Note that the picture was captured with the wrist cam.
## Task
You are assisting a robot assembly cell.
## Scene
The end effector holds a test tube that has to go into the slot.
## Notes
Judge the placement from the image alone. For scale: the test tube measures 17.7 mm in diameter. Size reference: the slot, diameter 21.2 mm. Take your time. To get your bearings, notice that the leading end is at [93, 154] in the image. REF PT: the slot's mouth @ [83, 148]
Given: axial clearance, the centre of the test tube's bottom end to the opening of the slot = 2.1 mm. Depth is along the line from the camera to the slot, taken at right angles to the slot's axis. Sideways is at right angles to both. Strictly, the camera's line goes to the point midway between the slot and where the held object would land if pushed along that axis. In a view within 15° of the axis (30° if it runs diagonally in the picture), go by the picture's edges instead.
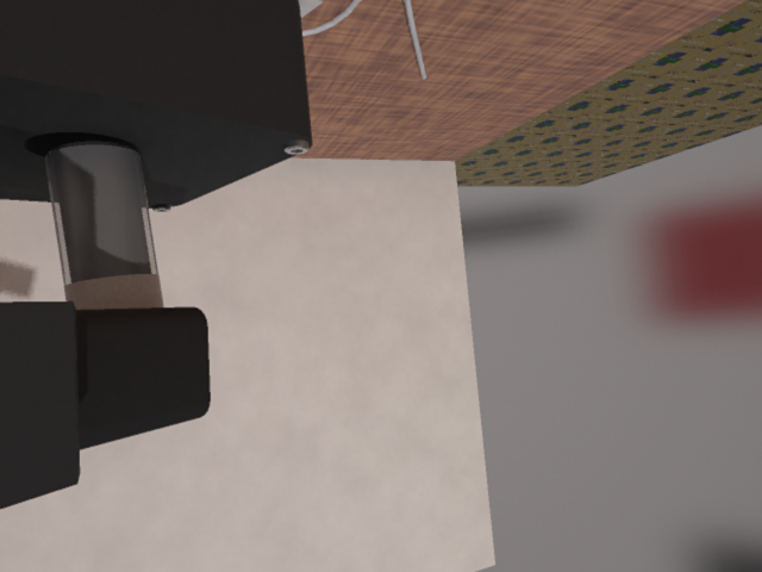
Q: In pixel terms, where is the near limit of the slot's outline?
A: [81, 132]
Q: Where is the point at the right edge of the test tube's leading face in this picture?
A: [135, 153]
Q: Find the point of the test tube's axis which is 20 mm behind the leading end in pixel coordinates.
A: [108, 248]
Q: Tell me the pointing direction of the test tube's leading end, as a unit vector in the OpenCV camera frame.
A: [-0.16, -0.99, 0.02]
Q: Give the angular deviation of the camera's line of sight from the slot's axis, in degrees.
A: 73
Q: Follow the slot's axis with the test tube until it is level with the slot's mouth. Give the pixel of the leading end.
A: [92, 143]
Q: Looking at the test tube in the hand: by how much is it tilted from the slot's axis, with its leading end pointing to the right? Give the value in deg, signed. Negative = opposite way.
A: -4
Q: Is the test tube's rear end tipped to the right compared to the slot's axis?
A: Yes
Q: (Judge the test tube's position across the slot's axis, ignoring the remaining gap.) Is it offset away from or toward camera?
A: Toward
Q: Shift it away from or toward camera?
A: Away
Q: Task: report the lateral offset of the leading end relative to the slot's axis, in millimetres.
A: 4.1
